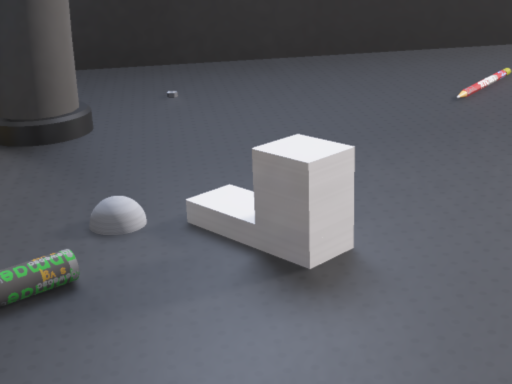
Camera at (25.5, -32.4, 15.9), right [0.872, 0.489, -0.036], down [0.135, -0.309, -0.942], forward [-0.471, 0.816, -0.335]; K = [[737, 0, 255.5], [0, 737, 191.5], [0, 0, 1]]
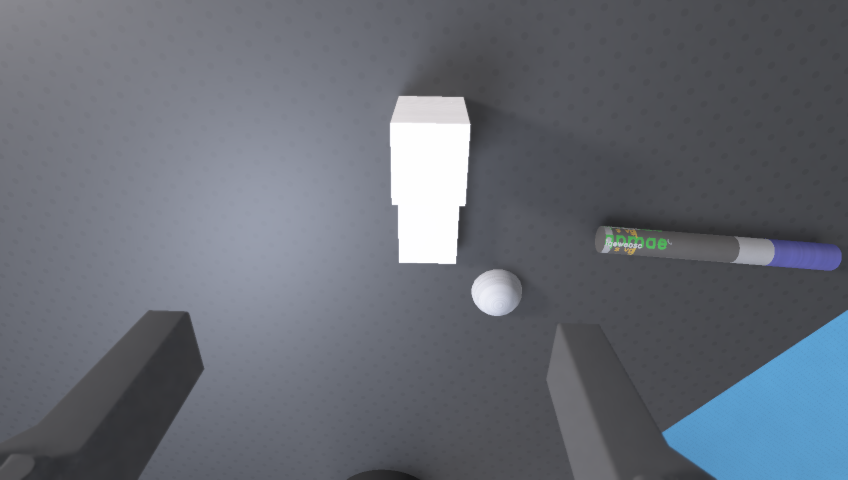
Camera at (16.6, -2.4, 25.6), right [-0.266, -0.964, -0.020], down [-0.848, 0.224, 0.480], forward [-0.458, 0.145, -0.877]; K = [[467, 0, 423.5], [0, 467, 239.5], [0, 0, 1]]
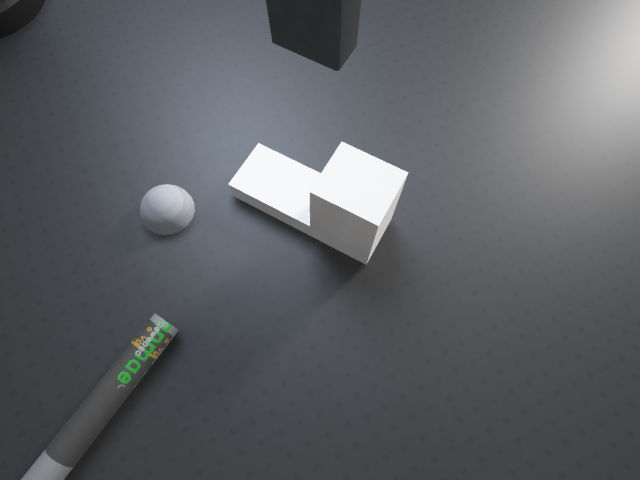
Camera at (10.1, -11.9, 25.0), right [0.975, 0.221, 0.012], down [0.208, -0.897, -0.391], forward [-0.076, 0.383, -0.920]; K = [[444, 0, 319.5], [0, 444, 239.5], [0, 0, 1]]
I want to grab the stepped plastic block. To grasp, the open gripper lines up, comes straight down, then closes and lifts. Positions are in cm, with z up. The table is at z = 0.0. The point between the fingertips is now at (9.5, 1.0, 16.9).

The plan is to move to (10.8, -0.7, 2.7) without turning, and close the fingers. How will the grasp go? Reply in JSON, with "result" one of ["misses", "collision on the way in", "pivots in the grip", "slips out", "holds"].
{"result": "holds"}

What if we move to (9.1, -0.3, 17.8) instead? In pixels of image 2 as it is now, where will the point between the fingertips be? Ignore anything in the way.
(431, 377)

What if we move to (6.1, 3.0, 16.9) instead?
(345, 451)

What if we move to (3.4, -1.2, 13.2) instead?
(496, 389)
